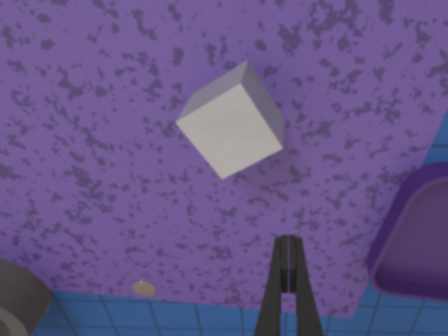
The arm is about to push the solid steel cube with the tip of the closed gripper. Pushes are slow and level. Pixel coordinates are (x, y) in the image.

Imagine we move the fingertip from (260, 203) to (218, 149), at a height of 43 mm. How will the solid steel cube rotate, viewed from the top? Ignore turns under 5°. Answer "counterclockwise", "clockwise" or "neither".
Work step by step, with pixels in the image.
In the image, it goes mostly up.
The center of mass is at (235, 119). Projected to the push's height, it's at (232, 130).
The push's line passes left of the center of mass.
Pushing up, left of the center of mass, turns it clockwise.
Answer: clockwise
